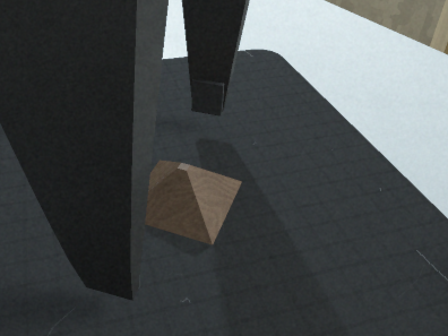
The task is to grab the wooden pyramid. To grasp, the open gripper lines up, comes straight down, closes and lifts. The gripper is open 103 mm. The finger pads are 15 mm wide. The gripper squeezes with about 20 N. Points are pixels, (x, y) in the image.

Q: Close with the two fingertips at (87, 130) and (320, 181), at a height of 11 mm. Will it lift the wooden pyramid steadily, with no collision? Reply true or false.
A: false
